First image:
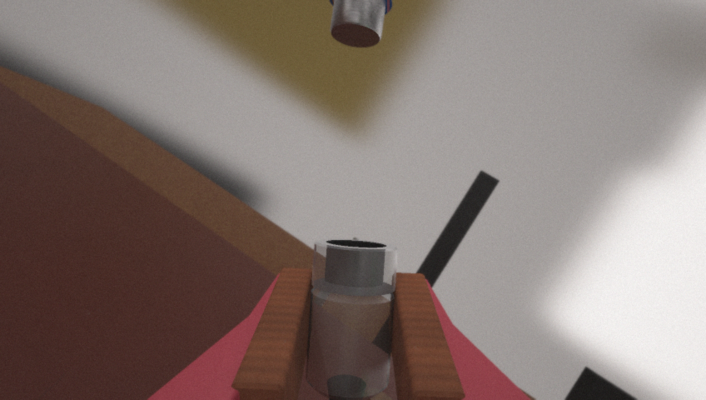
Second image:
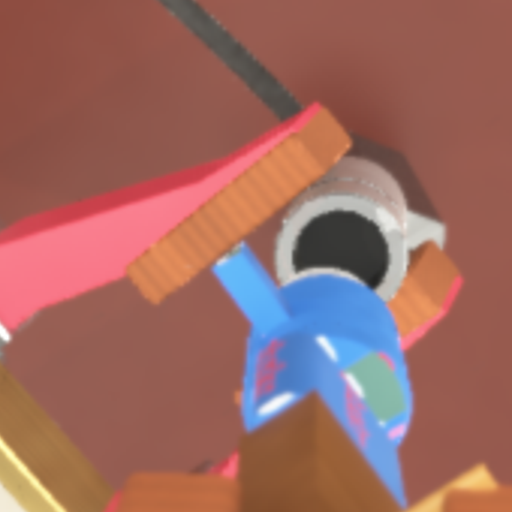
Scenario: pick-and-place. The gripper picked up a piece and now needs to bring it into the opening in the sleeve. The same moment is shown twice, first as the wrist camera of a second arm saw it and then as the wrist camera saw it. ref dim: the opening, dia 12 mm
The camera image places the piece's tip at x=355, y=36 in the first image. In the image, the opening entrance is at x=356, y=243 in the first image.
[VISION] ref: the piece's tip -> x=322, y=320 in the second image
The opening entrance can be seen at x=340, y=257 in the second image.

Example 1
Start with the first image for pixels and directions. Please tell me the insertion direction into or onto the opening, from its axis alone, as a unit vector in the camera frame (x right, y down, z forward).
[-0.07, 1.00, 0.00]
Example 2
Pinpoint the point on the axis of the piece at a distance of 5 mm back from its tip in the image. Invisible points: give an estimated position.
x=358, y=13
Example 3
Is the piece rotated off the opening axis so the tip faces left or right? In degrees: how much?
4° left
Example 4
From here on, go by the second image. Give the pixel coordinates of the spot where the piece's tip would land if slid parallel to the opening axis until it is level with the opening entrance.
x=341, y=225
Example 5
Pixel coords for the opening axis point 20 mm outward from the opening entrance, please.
x=333, y=298
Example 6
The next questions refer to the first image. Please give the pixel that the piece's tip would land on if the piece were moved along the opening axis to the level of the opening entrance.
x=341, y=241
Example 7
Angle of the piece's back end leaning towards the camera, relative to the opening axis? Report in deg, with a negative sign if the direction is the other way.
-2
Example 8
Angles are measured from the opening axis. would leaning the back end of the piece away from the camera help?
no
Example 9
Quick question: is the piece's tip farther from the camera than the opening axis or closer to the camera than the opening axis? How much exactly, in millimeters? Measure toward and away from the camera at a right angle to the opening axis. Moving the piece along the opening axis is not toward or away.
2.8 mm farther
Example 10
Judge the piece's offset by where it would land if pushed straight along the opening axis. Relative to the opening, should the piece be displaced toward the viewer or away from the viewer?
Toward the viewer
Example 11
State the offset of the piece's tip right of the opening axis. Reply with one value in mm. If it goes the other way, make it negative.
-3.2
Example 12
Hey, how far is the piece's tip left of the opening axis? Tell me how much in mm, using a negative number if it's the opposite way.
+3.2
